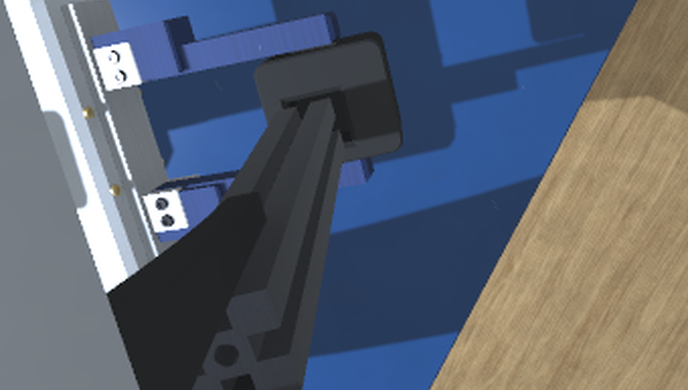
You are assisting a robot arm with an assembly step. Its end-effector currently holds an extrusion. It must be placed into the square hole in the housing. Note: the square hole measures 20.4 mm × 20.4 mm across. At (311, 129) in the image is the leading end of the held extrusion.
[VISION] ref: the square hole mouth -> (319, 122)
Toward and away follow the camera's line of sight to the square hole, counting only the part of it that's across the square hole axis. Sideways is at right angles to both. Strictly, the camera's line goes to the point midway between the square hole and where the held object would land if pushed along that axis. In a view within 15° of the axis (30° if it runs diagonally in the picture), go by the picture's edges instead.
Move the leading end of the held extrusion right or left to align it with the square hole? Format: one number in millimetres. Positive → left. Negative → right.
-1.6
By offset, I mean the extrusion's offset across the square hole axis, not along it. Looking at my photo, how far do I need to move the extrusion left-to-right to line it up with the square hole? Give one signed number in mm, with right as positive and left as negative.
+1.6 mm
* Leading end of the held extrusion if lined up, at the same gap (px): (316, 128)
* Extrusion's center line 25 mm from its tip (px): (303, 151)
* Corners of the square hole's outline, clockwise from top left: (286, 103), (338, 91), (351, 142), (300, 153)
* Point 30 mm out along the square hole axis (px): (309, 143)
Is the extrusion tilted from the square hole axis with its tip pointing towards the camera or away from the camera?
Towards
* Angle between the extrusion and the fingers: 4.3°
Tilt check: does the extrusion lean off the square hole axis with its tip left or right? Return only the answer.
Left
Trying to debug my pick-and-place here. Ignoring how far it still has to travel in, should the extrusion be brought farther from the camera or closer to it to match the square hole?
Closer
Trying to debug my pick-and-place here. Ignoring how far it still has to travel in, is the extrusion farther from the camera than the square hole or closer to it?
Farther
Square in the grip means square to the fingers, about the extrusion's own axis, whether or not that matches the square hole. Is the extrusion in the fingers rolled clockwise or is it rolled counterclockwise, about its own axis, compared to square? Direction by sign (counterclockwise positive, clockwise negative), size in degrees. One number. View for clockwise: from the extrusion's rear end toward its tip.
+1.8
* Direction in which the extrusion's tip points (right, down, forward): [-0.04, -0.27, 0.96]
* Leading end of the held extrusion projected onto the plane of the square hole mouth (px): (314, 124)
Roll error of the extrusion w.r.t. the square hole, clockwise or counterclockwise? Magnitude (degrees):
1.8° counterclockwise
